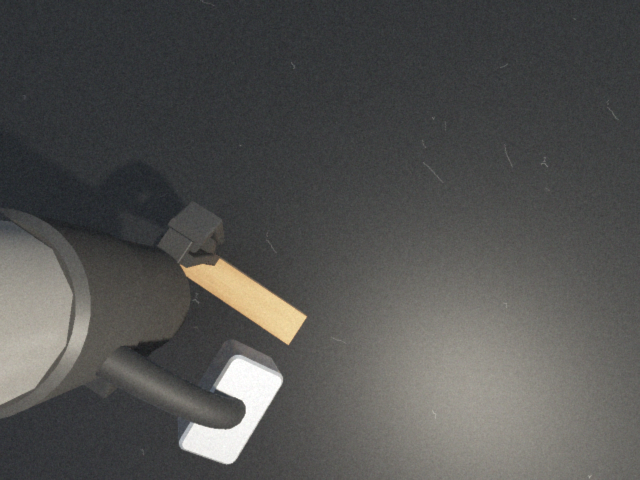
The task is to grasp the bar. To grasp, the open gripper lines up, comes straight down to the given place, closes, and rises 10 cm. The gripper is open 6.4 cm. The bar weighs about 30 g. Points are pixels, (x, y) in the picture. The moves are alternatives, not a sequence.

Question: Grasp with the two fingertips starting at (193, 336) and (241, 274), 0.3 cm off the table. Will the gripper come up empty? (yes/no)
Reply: yes

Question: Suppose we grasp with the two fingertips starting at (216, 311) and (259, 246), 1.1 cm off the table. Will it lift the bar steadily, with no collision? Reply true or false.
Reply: true

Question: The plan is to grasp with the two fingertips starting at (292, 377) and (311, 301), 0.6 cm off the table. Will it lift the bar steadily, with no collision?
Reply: No

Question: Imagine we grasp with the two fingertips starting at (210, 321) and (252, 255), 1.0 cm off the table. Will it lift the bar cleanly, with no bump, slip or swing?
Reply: Yes.

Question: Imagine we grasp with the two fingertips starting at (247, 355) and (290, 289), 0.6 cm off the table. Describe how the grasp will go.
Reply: It's held firmly, and lifts cleanly.

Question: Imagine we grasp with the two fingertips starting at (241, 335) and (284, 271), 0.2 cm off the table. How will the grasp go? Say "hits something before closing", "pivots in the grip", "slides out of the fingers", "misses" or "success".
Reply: success

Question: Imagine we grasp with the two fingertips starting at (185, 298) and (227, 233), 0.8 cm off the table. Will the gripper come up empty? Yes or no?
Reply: No

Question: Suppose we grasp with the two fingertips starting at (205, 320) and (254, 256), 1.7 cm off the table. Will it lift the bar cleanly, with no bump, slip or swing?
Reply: No.

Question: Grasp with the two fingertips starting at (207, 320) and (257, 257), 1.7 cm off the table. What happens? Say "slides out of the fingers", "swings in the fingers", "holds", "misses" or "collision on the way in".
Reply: misses
